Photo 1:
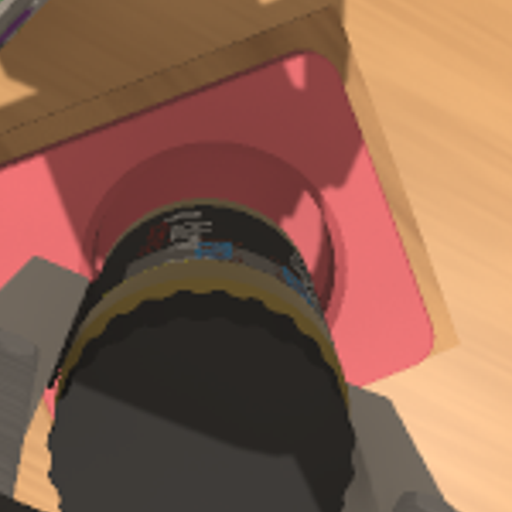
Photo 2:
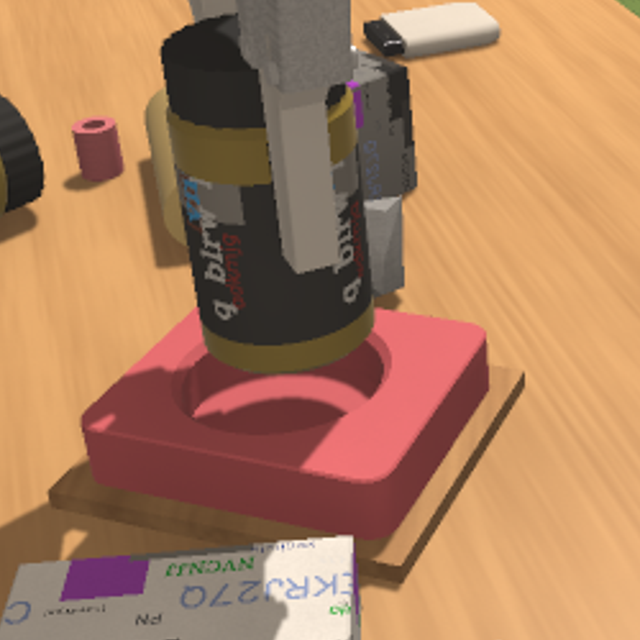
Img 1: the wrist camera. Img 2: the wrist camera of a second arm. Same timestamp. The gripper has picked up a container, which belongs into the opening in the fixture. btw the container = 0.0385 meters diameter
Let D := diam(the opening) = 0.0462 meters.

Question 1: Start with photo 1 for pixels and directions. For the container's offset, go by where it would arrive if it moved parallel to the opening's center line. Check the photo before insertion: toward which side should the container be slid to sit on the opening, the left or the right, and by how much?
The right, 1.5 mm

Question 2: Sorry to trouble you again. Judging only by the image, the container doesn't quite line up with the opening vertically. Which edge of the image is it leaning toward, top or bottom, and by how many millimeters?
Bottom, 2.6 mm

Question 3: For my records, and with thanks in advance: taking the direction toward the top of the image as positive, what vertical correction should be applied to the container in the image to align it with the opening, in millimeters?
+2.6 mm
